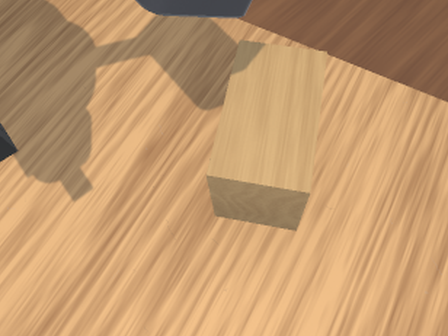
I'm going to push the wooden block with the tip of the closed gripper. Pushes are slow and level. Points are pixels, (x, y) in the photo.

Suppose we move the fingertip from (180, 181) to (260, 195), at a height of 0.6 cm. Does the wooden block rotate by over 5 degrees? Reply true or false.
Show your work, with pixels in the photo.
In the photo, it goes mostly right.
The center of mass is at (268, 137). Projected to the push's height, it's at (266, 155).
The push's line passes below the center of mass.
Pushing right, below the center of mass, turns it counterclockwise.
Answer: true
